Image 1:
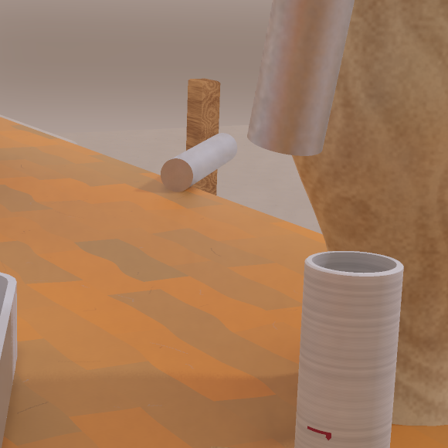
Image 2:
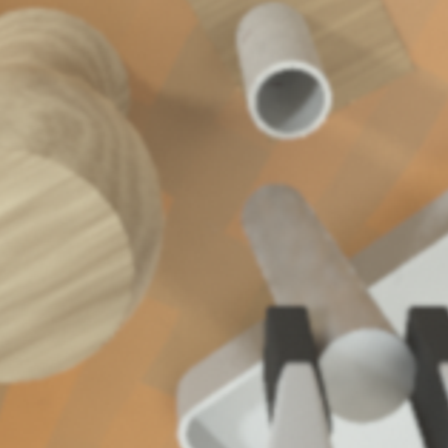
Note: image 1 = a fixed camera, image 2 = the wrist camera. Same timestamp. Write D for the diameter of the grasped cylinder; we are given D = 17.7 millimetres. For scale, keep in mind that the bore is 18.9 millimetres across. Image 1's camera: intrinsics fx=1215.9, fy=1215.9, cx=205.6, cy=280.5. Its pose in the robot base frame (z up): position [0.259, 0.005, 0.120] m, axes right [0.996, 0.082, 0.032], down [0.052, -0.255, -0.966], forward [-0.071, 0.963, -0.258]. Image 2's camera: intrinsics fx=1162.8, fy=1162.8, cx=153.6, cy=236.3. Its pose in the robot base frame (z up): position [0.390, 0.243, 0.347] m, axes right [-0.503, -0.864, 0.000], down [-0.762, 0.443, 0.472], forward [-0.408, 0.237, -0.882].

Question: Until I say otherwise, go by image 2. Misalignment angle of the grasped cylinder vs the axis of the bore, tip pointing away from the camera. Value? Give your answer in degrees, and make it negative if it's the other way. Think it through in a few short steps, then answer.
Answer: If it were straight, the grasped cylinder would be seen about 28° from end-on
It's seen about 18° from end-on
Its tail end leans 28 - 18 = 10° closer to the camera, so its tip points farther from the camera
Answer: +10

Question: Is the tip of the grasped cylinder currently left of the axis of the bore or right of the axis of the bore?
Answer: left

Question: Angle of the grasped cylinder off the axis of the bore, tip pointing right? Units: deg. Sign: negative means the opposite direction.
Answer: -6

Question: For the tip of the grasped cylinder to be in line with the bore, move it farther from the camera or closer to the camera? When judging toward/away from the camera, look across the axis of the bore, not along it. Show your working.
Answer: Image 2: tip at (275, 216), bore at (290, 101)
Image 1: tip at (284, 142), bore at (354, 262)
Let g be the gap along the axis, d the offset away from image 2's camera, and s the offset to the right in image 2
s ≈ -10.7 mm
In image 2 it looks 27.5 mm out along the axis: 0.38 g + 0.92 d + 0.04 s = 27.5
In image 1 it looks 26.6 mm out along the axis: 0.97 g + 0.05 d - 0.23 s = 26.6
Solving: g = 23.8 mm, d = 20.5 mm
Answer: closer
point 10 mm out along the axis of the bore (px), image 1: (357, 218)
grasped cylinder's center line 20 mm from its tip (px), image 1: (301, 58)
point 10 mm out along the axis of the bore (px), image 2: (294, 115)
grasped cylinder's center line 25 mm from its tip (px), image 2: (291, 244)
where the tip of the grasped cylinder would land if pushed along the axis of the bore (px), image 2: (267, 177)
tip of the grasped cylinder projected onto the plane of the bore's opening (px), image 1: (279, 242)

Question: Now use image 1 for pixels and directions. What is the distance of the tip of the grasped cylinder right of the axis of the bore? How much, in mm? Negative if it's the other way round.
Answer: -17.2

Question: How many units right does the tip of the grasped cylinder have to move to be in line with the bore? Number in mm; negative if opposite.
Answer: +17.2
